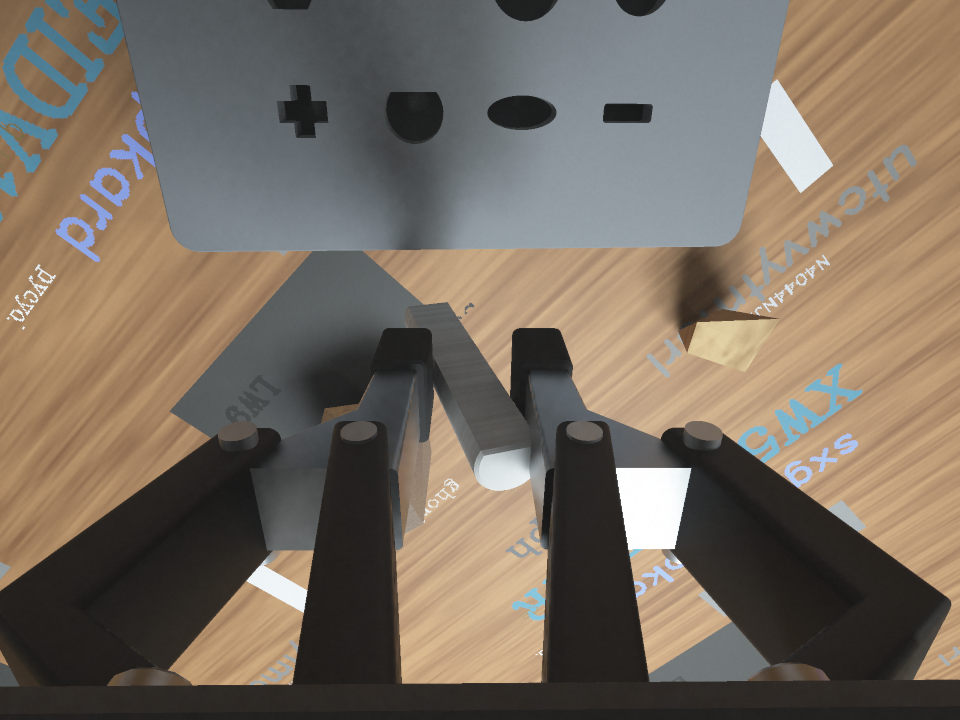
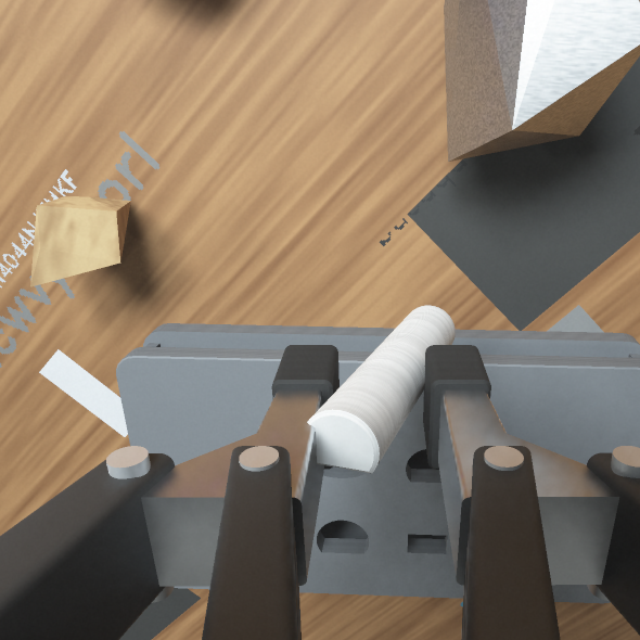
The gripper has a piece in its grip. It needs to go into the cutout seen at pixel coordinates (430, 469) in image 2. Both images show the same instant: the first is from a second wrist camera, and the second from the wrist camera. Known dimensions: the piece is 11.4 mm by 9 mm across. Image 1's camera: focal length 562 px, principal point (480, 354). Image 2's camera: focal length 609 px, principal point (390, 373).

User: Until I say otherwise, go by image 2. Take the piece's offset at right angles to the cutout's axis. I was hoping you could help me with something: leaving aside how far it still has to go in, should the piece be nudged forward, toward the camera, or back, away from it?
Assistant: back
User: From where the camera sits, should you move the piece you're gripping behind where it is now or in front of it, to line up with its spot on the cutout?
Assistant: Behind
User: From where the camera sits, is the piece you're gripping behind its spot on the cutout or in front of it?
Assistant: In front
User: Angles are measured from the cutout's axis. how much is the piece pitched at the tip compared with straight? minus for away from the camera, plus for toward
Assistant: -4°
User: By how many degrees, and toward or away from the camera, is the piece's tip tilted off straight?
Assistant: 4 degrees, away from the camera.
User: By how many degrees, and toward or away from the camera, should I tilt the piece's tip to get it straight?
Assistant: 4 degrees, toward the camera.
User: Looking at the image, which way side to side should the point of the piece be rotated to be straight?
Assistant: Left
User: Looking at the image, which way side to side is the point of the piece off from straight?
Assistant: Right
